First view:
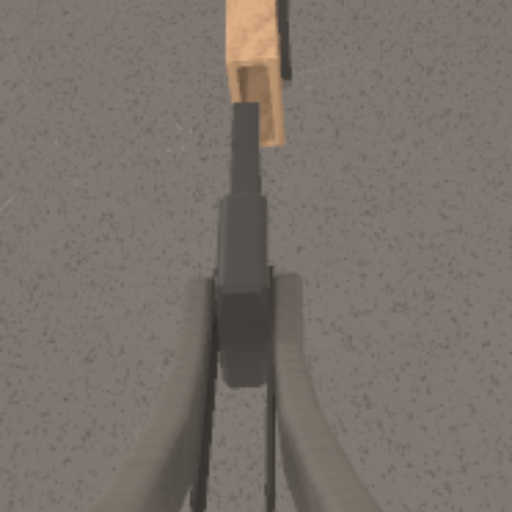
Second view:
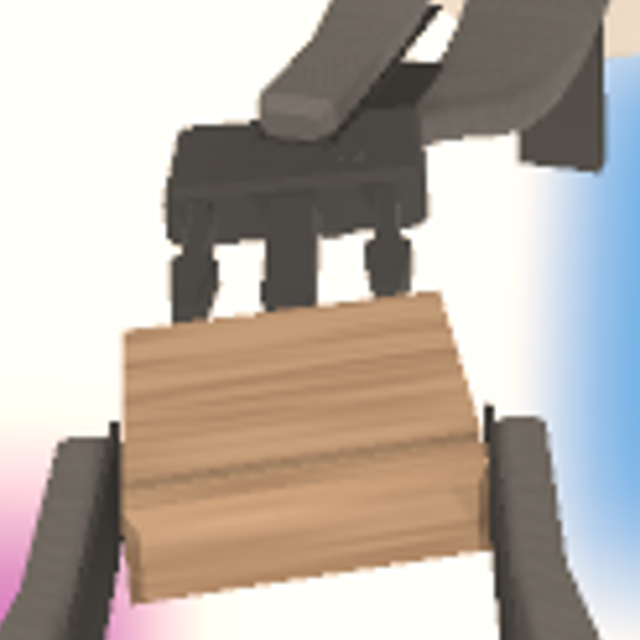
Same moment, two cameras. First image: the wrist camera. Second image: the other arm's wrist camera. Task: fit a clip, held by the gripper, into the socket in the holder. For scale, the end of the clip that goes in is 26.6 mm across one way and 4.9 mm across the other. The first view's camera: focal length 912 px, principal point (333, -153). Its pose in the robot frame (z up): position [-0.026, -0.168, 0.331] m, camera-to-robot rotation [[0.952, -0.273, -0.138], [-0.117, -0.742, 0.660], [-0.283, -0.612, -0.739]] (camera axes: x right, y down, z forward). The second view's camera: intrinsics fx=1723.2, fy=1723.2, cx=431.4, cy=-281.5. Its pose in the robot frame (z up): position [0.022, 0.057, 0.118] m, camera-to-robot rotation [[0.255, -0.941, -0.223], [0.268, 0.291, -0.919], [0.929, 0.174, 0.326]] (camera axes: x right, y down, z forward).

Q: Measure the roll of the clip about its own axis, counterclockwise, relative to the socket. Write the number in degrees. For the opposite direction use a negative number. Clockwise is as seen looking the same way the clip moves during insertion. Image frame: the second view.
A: -3
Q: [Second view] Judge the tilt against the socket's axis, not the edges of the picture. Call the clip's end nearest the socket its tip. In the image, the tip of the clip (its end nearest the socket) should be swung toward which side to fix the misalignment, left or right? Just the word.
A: right
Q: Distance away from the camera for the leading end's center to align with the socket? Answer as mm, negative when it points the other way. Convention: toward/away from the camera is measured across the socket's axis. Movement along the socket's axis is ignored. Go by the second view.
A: -2.1
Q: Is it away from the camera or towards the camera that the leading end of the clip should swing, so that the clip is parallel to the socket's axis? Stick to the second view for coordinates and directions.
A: Away
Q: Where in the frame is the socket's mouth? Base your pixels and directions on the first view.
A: (257, 106)
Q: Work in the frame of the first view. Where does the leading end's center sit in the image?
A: (247, 144)
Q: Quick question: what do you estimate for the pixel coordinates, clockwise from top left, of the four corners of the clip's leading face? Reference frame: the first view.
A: (232, 102), (259, 102), (261, 183), (236, 184)
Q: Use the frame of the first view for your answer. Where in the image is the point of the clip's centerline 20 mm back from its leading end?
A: (245, 242)
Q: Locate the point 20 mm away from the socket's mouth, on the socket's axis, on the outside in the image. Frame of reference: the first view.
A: (260, 204)
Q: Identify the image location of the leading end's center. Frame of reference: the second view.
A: (287, 315)
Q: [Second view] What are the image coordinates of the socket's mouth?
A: (285, 351)
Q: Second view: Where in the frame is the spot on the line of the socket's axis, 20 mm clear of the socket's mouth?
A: (268, 239)
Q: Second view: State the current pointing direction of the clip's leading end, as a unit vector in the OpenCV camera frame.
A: [0.03, 0.26, -0.97]
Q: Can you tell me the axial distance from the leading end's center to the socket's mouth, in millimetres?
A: 8.6
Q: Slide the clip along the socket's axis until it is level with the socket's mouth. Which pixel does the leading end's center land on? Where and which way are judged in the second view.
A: (295, 367)
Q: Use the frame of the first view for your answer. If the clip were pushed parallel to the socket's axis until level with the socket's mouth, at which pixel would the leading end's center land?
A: (246, 104)
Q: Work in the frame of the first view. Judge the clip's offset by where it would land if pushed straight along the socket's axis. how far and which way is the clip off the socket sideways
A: 2.0 mm left
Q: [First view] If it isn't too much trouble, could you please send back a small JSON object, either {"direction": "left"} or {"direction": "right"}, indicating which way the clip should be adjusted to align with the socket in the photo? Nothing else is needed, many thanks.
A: {"direction": "right"}
